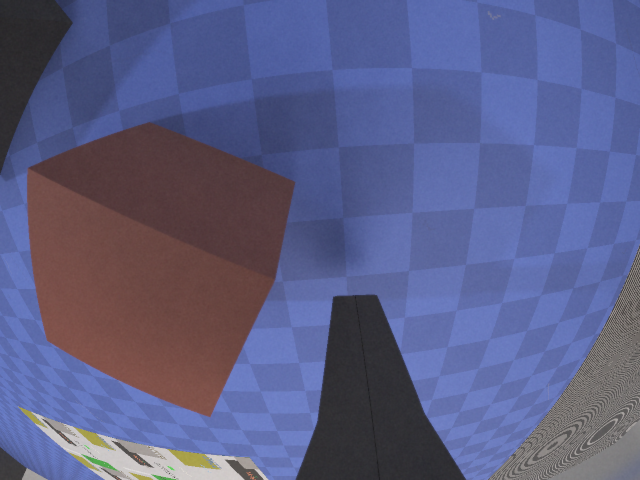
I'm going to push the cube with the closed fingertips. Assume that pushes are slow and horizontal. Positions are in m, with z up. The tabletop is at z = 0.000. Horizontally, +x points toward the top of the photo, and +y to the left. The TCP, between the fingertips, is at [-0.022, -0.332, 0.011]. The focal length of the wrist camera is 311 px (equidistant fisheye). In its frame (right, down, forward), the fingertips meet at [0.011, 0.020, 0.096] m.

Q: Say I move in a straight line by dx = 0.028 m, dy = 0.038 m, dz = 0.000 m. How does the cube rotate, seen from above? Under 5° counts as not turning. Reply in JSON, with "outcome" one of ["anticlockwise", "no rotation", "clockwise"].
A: {"outcome": "anticlockwise"}

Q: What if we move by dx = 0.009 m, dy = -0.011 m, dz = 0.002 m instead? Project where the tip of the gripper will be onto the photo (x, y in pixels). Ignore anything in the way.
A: [392, 283]

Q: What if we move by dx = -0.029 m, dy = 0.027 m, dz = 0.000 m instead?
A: [276, 362]

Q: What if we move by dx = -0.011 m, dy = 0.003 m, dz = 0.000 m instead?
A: [342, 327]

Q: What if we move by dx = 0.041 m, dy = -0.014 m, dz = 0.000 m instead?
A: [413, 176]

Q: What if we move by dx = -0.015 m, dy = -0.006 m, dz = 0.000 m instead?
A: [367, 334]
